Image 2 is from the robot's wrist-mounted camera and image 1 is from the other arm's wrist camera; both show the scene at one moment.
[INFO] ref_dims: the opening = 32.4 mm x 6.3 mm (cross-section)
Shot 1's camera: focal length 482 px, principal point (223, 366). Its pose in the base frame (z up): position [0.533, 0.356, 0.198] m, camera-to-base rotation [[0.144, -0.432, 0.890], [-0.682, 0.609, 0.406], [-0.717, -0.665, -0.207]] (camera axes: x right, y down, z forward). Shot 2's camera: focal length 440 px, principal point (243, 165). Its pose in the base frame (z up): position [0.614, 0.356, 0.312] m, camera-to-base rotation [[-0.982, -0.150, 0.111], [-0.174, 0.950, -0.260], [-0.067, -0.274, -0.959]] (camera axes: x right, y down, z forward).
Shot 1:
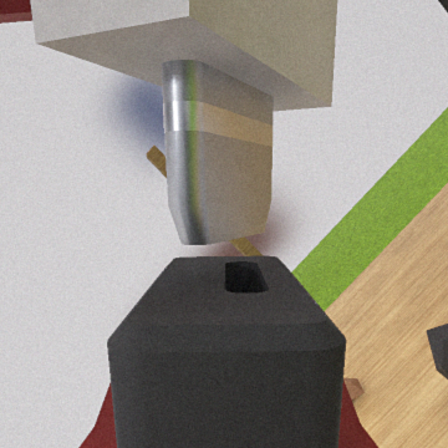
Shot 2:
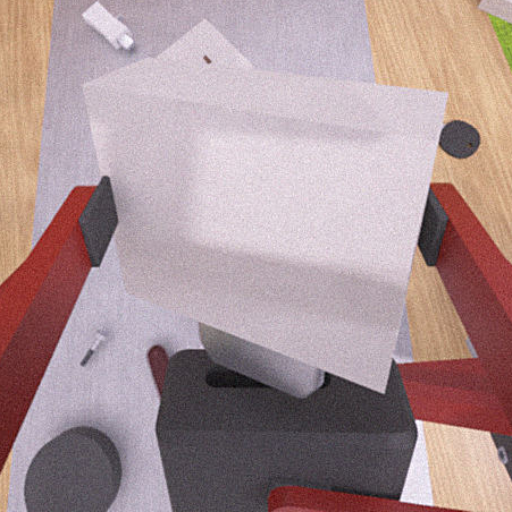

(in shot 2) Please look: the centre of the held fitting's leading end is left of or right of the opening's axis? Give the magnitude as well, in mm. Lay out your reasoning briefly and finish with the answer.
Leading end at (258, 371), opening at (267, 376)
Gap along the axis ≈ 5.9 mm
Pushed straight in, it lands at (258, 386)
Its miss has a component of 8.6 px left
Scale that way ≈ 3.94 px/mm
Offset = 8.6 / 3.94 = 2.2 mm
=> Left, 2.2 mm
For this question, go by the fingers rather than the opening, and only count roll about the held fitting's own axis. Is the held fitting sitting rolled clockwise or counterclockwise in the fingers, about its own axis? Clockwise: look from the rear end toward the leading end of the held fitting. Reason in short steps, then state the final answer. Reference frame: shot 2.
Across its leading end, its midline runs from (212, 352) to (309, 392)
Square in the fingers, that would run from (206, 370) to (311, 371)
So it's rolled about 25° clockwise
=> Clockwise
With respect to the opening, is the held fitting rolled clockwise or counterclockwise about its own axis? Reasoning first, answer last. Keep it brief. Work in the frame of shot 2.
Across its leading end, its midline runs from (212, 352) to (309, 392)
Matched to the opening, that would run from (206, 370) to (311, 371)
So it's rolled about 25° clockwise
=> Clockwise
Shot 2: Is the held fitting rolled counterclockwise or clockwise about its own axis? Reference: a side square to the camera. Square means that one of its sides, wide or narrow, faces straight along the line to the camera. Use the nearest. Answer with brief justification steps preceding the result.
Across its leading end, its midline runs from (212, 352) to (309, 392)
Square to the camera, that would run from (206, 371) to (311, 371)
So it's rolled about 25° clockwise
=> Clockwise
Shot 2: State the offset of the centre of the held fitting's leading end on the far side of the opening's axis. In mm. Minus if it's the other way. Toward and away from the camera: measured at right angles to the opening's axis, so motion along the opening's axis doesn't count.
-2.7
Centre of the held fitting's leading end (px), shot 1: (227, 237)
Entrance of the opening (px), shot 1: (243, 274)
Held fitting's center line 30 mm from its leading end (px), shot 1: (225, 26)
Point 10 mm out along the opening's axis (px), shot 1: (243, 211)
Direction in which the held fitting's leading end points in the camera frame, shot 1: [0.01, 0.94, 0.34]
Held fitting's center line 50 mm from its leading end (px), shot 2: (256, 201)
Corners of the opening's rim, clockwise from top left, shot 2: (207, 365), (327, 366), (331, 388), (204, 387)
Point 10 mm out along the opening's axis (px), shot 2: (267, 350)
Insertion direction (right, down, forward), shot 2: [0.03, 0.88, 0.48]
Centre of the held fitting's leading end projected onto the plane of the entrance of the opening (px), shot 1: (227, 272)
